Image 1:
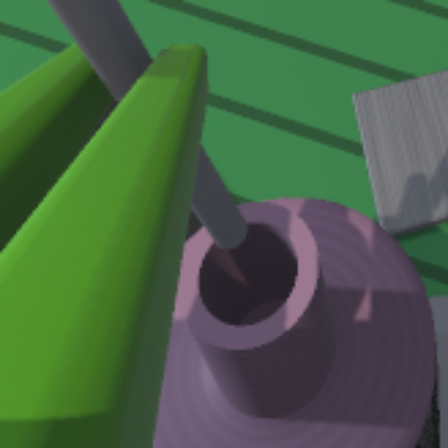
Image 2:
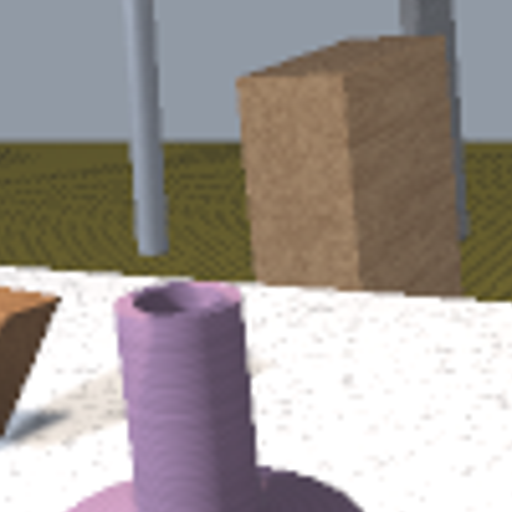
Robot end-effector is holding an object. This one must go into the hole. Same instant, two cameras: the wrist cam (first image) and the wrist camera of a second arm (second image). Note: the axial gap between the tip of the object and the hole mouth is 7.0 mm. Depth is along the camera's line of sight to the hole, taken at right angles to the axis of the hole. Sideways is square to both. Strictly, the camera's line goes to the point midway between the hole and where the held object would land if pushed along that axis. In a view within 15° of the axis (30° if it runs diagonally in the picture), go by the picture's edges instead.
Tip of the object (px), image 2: (153, 249)

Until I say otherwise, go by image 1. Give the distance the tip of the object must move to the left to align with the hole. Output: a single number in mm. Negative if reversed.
0
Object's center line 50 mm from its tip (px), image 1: (140, 89)

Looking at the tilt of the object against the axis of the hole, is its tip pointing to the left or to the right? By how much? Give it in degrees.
Right, 4°

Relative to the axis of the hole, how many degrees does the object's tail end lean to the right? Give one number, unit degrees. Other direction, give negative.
-4
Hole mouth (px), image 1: (248, 272)

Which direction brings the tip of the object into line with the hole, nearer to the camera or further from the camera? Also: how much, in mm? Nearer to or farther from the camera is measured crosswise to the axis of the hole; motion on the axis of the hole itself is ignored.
Nearer, 3 mm
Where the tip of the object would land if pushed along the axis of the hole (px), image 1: (237, 252)

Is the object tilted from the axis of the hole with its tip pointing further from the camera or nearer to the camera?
Further
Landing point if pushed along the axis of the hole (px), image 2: (158, 298)
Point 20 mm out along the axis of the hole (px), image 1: (226, 209)
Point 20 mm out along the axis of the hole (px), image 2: (162, 157)
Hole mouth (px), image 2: (177, 299)
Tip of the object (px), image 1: (230, 230)
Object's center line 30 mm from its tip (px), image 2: (139, 36)
